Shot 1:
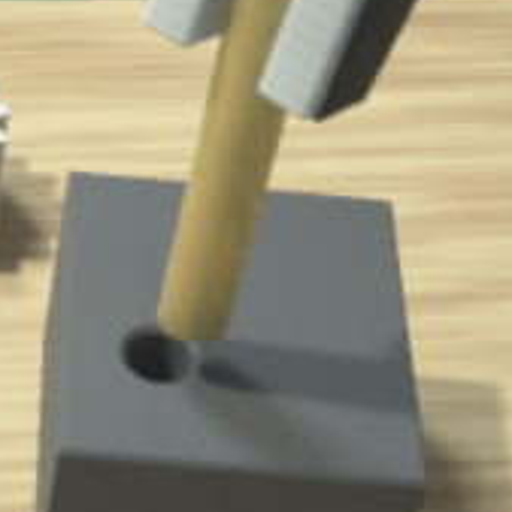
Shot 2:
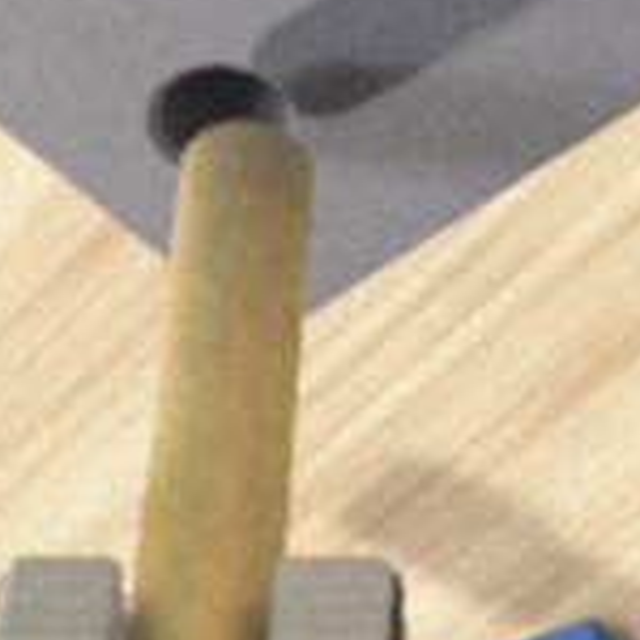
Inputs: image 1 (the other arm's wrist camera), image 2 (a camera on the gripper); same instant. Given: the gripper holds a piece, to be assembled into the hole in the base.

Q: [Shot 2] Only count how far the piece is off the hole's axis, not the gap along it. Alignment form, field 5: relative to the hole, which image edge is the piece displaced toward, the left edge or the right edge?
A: Right edge

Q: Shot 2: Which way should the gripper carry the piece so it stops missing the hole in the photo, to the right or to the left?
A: It should carry it to the left.

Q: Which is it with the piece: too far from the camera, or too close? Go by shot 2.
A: Too close to the camera, 2.1 mm.
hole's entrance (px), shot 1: (160, 354)
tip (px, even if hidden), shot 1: (192, 321)
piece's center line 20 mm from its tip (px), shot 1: (223, 200)
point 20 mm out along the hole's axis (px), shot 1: (187, 239)
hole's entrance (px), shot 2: (222, 123)
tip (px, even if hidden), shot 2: (248, 166)
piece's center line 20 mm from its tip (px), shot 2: (228, 376)
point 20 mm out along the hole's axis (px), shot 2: (201, 324)
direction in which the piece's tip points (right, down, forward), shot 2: [0.00, -0.75, 0.67]
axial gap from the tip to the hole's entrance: 0.0066 m
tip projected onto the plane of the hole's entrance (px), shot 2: (254, 103)
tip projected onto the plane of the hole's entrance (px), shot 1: (183, 357)
